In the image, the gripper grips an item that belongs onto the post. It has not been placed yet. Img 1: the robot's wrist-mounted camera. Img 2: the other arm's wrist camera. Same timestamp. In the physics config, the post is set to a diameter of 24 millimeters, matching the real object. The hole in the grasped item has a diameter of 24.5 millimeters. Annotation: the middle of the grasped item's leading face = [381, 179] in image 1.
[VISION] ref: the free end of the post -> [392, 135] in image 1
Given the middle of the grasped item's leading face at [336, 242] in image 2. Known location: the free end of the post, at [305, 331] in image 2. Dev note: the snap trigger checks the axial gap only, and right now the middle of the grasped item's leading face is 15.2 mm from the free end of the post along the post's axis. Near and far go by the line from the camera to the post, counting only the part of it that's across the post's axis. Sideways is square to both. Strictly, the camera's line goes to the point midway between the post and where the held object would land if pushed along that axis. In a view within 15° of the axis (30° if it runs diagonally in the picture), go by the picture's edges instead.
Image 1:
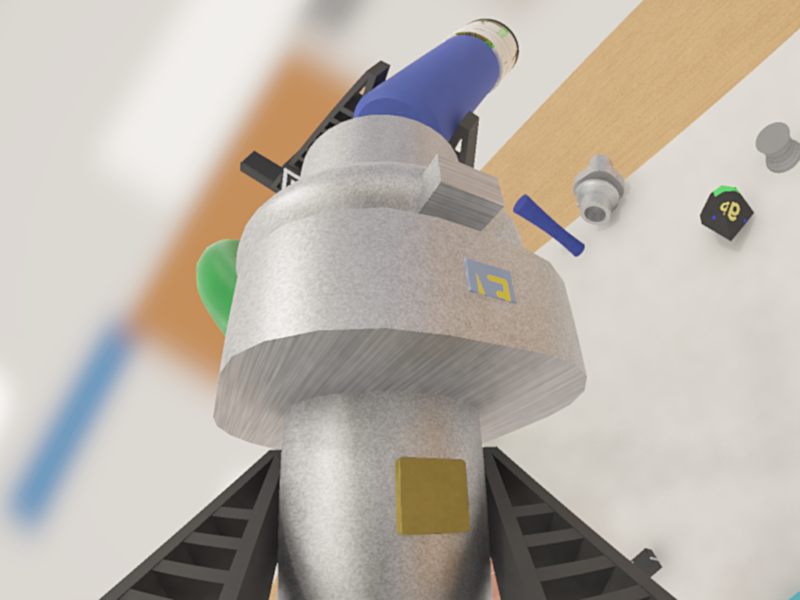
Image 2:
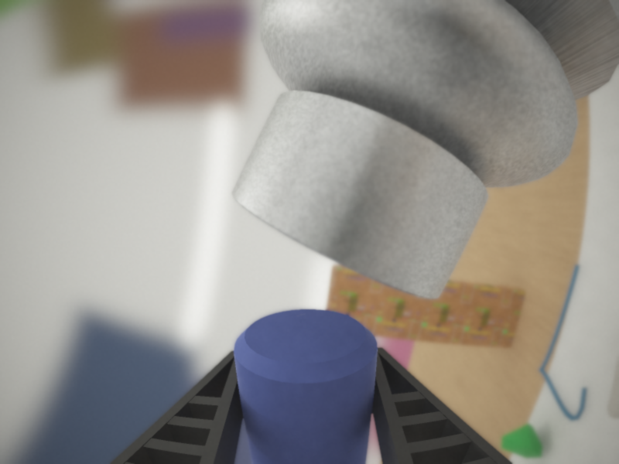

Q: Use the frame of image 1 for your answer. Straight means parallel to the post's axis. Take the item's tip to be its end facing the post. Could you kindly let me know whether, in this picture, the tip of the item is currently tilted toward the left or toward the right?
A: The tip is tilted toward the left.
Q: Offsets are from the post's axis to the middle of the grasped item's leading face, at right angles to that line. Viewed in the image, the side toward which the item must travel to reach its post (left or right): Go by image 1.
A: Left
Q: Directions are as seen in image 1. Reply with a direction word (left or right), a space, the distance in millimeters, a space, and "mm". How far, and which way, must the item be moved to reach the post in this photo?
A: left 5.1 mm
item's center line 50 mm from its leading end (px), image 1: [381, 407]
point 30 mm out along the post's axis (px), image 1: [326, 202]
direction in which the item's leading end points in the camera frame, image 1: [-0.03, -0.85, 0.53]
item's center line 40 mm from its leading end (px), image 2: [439, 27]
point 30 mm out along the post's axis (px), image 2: [300, 143]
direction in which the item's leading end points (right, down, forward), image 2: [-0.44, 0.89, 0.12]
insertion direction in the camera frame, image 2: [0.02, 0.99, 0.17]
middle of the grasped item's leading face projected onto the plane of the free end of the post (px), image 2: [336, 333]
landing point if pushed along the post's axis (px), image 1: [409, 148]
